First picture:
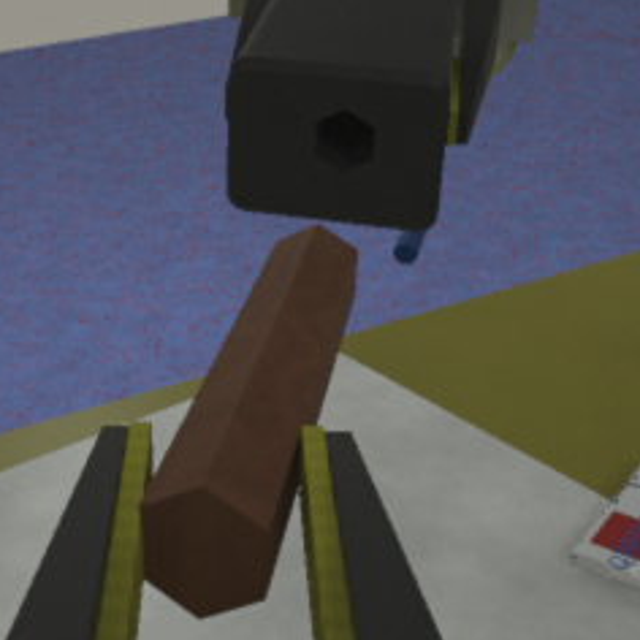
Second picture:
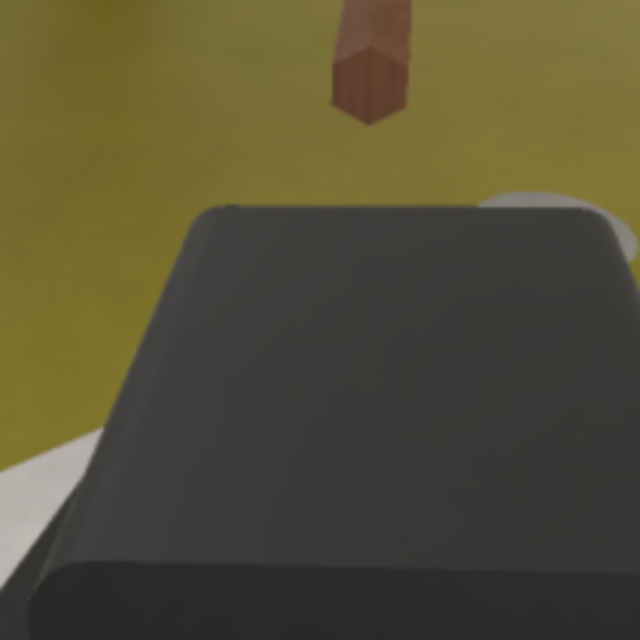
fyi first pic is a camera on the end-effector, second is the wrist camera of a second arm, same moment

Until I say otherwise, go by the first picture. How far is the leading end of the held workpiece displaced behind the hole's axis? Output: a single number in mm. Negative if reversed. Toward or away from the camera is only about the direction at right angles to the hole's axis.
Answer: -9.8

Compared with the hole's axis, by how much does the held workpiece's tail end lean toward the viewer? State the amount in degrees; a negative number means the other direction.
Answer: 8

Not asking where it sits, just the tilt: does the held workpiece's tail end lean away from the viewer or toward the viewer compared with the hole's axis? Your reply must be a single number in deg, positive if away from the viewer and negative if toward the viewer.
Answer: -8

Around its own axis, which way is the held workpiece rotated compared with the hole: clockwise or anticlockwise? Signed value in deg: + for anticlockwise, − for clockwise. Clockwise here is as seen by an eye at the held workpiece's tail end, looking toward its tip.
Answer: 2

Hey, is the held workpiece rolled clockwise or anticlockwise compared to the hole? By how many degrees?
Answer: anticlockwise, 2 deg

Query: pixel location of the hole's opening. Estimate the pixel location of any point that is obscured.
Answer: [343, 141]

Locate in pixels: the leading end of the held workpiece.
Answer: [316, 267]

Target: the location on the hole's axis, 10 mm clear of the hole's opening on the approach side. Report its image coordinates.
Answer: [338, 161]

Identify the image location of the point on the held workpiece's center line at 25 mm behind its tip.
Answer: [287, 338]

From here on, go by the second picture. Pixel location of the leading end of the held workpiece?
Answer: [369, 86]

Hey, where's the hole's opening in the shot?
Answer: [378, 335]

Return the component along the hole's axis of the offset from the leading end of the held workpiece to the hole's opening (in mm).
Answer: 67.7 mm

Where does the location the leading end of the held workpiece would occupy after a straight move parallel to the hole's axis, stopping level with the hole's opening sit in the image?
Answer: [353, 255]

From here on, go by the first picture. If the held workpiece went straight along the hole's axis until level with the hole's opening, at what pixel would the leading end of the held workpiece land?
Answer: [360, 99]

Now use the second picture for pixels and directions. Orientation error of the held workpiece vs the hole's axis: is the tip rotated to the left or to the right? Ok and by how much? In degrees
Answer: left, 1 deg

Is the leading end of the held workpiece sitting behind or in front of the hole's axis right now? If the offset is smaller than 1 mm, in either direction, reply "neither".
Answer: in front

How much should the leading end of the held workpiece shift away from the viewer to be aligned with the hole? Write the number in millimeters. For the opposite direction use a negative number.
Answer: 9.3
